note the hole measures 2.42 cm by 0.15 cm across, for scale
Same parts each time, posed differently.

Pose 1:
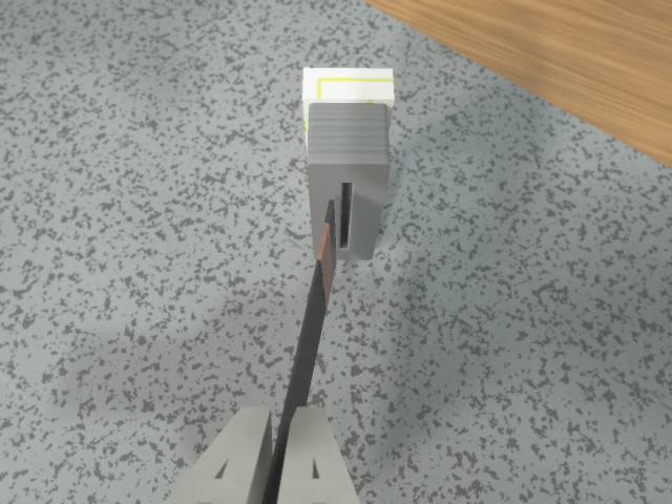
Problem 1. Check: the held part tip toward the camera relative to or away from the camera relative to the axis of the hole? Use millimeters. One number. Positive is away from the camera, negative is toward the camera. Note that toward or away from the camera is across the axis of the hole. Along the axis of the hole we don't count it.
0

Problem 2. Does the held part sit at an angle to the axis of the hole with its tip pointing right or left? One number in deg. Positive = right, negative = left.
10.6
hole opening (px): (345, 220)

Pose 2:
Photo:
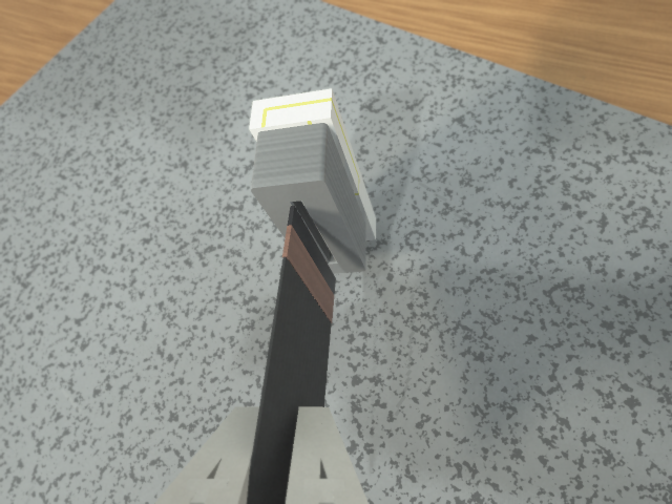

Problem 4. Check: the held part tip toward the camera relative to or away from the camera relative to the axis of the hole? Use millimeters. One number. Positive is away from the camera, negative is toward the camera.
0

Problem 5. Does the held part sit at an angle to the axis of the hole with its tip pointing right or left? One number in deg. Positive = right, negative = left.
3.0
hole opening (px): (316, 236)

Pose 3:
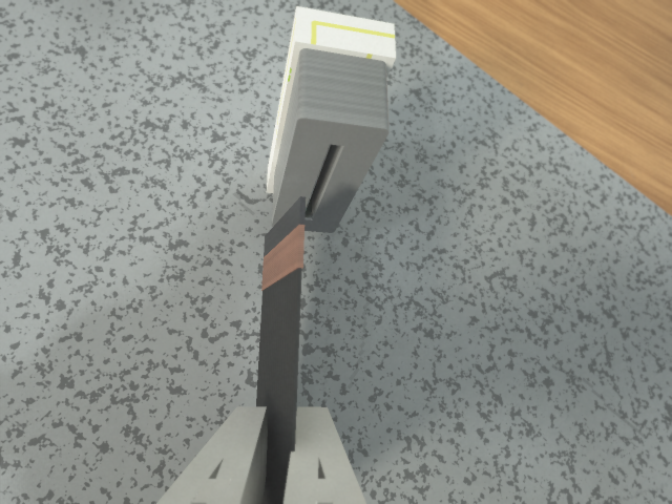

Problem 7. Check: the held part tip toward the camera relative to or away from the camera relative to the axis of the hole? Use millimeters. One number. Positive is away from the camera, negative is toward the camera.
3

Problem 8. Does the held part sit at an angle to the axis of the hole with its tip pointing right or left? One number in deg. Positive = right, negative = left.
0.5
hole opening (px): (319, 187)

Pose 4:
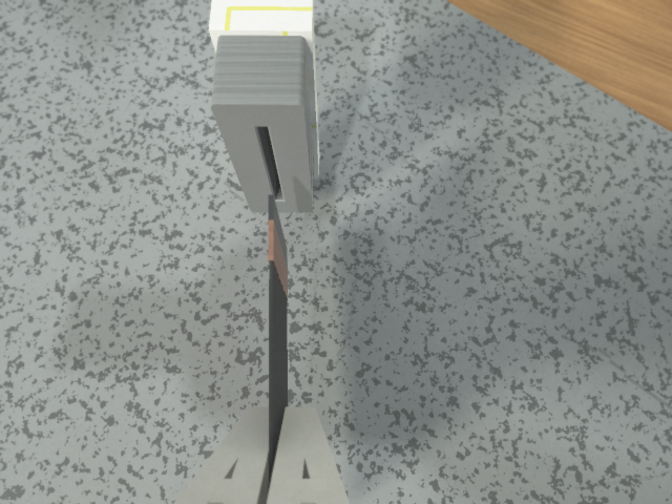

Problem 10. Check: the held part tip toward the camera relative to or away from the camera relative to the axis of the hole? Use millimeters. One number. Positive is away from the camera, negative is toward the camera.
5

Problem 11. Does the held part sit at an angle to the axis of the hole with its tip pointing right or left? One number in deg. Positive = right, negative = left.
-2.5
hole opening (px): (272, 169)

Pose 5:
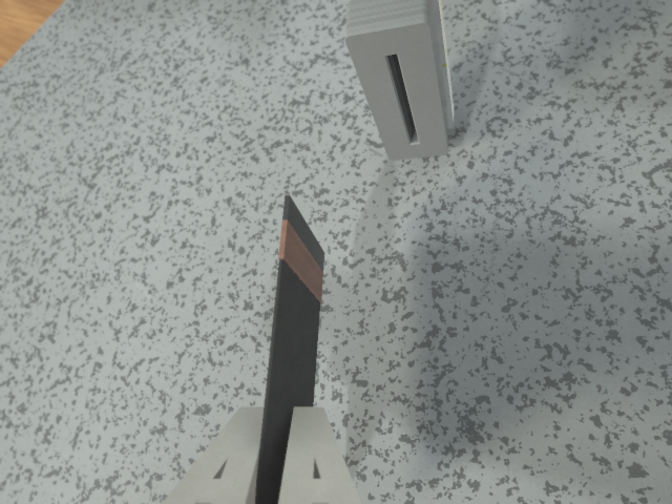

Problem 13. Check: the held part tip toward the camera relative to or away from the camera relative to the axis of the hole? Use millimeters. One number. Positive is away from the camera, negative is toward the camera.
5

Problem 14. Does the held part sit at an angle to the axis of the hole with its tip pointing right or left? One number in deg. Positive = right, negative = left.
0.0
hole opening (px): (404, 105)
